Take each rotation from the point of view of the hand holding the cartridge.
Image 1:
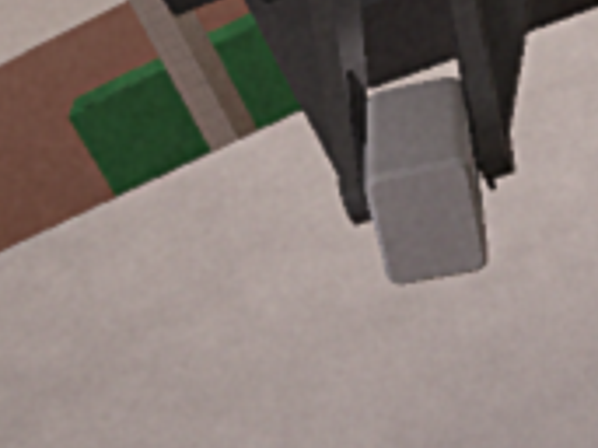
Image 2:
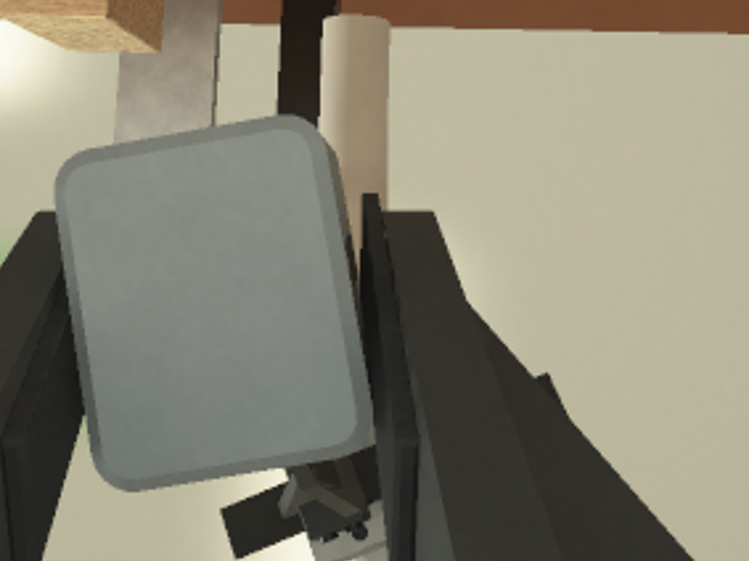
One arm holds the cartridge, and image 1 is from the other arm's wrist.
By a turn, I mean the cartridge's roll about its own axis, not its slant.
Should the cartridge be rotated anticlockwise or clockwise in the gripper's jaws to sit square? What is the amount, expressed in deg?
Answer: 10 degrees clockwise
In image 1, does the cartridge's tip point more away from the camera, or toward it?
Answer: Toward
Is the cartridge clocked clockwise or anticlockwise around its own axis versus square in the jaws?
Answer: Anticlockwise
